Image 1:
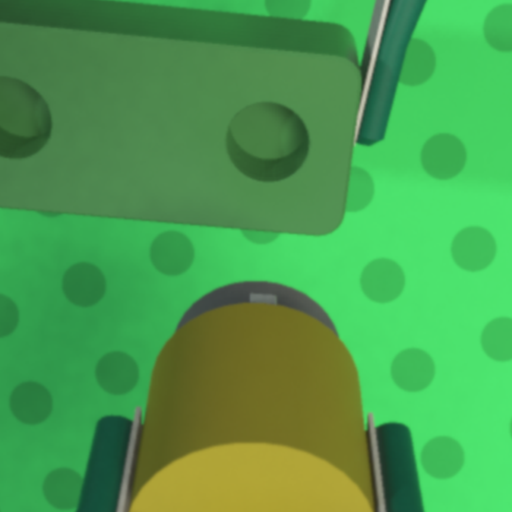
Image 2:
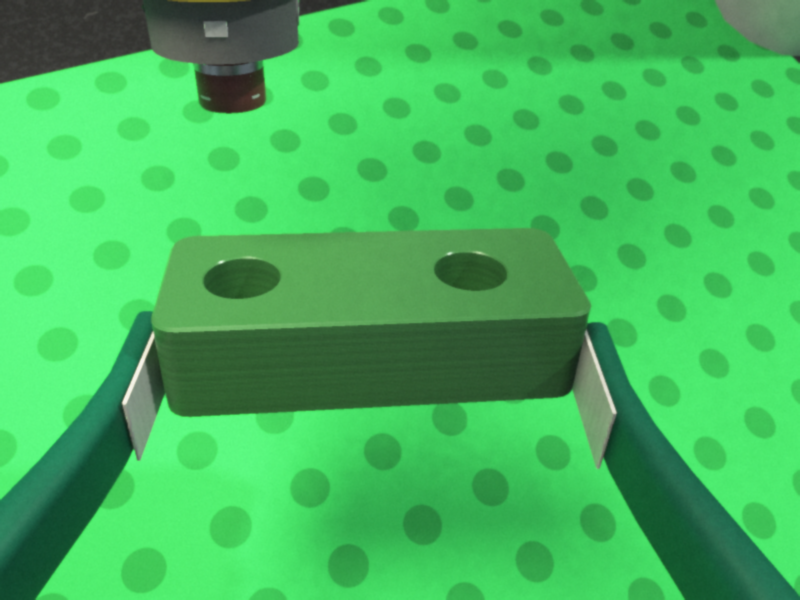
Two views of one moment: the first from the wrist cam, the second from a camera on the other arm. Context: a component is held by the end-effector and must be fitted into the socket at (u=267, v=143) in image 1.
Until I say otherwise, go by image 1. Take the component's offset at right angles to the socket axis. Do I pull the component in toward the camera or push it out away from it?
Pull it in toward the camera, 17.9 mm.
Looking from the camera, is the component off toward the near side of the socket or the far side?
Far side
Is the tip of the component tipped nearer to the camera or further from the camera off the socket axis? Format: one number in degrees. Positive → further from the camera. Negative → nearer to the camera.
-1
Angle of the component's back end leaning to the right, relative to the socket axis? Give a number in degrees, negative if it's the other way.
1
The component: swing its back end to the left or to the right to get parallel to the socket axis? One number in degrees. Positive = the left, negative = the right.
1
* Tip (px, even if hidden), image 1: (257, 317)
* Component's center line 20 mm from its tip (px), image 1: (255, 392)
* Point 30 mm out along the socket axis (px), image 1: (262, 223)
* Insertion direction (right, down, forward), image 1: [-0.01, -0.57, 0.82]
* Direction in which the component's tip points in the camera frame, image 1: [-0.02, -0.58, 0.81]
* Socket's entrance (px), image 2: (242, 276)
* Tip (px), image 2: (233, 103)
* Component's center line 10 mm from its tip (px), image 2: (226, 46)
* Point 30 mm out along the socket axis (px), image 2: (225, 116)
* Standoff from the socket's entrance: 25.9 mm
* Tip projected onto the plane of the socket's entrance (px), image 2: (245, 228)
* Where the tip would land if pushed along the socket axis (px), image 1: (262, 241)
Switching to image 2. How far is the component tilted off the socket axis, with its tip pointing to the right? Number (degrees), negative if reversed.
1
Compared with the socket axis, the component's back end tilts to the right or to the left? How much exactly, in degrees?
1° left
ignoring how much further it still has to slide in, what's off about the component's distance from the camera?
it's too far
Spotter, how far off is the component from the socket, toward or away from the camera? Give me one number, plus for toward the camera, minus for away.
-17.9 mm
